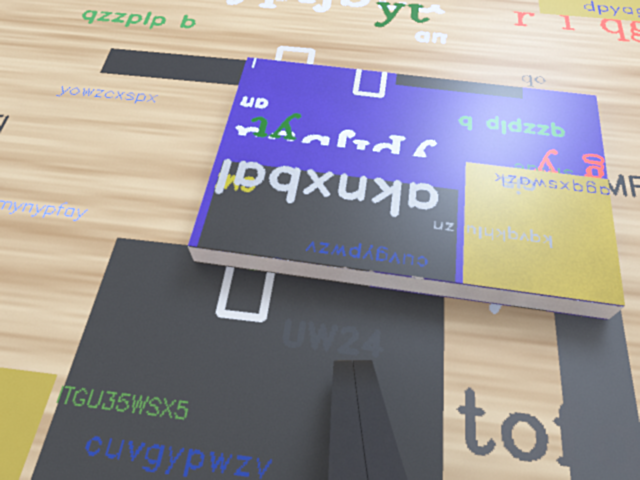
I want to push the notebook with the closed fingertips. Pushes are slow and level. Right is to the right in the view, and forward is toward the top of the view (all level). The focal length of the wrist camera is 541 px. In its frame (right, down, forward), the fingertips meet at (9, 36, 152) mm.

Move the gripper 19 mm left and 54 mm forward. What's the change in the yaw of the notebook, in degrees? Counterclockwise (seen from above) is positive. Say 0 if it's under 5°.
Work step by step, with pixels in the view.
The push goes from (352, 369) to (289, 208).
In the view, it goes mostly up.
The center of mass is at (407, 173).
The push's line passes left of the center of mass.
Pushing up, left of the center of mass, turns it clockwise.
Answer: -17
